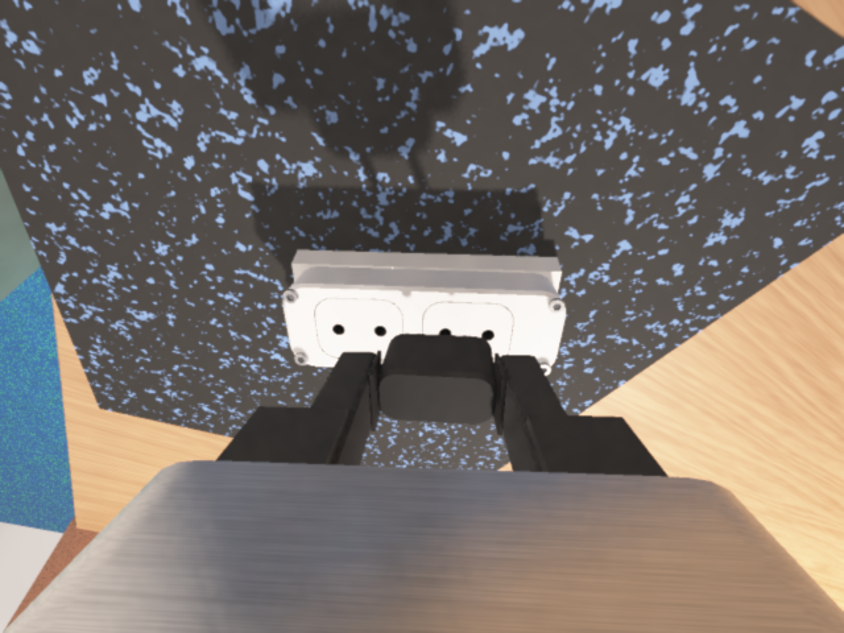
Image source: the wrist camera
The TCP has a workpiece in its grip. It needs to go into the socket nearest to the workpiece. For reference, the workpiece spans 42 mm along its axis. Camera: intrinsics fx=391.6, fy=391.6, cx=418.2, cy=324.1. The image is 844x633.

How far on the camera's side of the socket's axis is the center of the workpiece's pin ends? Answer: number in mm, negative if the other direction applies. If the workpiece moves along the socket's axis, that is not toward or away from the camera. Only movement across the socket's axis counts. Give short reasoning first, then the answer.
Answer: Tip at (441, 337), socket at (466, 334)
Gap along the axis ≈ 9.1 mm
Pushed straight in, it lands at (441, 327)
Its miss has a component of 8.4 px closer to the camera
Scale that way ≈ 1.93 px/mm
Offset = 8.4 / 1.93 = 4.4 mm
=> +4.4
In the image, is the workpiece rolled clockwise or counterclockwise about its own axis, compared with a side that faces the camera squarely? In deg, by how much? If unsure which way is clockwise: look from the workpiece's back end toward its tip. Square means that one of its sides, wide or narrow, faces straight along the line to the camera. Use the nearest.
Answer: 4° counterclockwise
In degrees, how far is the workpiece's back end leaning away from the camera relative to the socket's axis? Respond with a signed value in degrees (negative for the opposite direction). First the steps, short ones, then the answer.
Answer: Tip at (441, 337)
30 mm back along its center line: (437, 379)
If it were straight, that would be at (440, 382)
The difference has a component of 2.8 px closer to the camera
At about 2.24 px/mm, that's 2.8 / 2.24 = 1.2 mm
Its back end leans asin(1.2 / 30) = 2° that way, so its tip points farther from the camera
=> -2
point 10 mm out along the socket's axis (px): (467, 346)
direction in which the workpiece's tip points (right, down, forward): [0.10, -0.46, 0.88]
